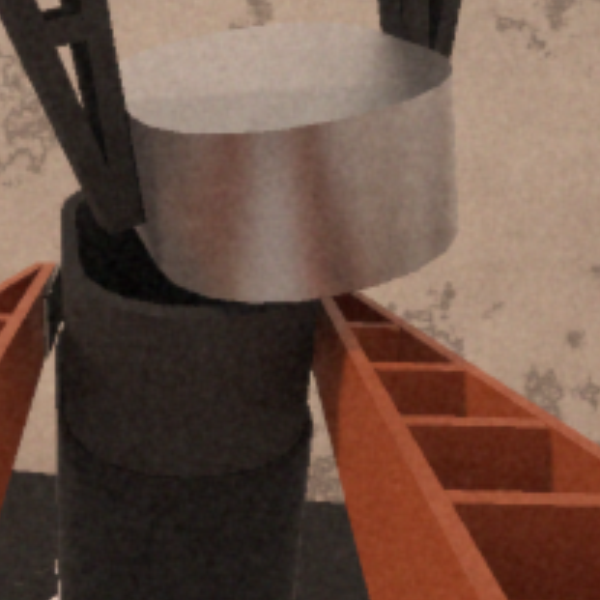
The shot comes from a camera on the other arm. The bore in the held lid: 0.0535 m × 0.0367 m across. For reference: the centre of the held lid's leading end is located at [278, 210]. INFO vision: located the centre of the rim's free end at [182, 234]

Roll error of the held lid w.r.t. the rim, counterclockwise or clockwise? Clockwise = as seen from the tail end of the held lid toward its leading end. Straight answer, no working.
counterclockwise
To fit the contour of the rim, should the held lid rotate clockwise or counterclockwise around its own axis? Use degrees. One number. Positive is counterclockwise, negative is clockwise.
-6.5
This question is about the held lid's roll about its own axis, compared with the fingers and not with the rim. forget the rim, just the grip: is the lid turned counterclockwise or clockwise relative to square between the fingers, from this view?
clockwise
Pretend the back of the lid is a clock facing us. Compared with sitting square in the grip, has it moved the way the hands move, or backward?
It has moved the way the hands move, 9.5°.
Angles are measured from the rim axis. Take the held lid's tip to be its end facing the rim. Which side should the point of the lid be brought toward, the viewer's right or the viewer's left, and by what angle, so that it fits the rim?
The viewer's left, 10.7°
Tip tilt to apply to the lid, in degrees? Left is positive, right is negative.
+10.7°
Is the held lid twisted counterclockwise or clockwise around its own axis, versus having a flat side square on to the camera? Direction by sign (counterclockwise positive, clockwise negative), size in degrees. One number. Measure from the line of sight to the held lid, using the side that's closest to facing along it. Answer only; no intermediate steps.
17.5
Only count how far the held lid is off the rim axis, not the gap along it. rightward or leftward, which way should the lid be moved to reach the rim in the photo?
leftward
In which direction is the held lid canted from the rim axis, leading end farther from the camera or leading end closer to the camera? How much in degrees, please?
farther, 1.1°
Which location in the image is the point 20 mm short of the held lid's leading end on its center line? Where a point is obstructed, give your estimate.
[263, 79]
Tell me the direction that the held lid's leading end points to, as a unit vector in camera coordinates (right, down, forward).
[0.15, 0.91, 0.38]
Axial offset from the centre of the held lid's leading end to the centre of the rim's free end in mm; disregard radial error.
4 mm
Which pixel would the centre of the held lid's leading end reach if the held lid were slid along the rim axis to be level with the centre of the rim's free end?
[276, 238]
